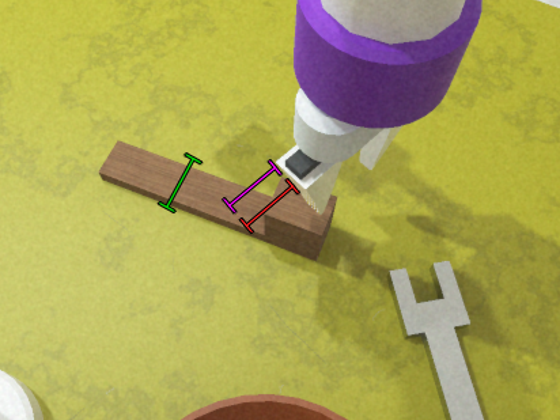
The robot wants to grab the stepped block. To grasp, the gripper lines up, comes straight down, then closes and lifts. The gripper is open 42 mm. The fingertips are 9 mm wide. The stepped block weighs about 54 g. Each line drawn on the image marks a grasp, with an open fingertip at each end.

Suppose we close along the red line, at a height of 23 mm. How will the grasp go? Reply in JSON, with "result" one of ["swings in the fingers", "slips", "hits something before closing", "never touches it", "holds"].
{"result": "slips"}
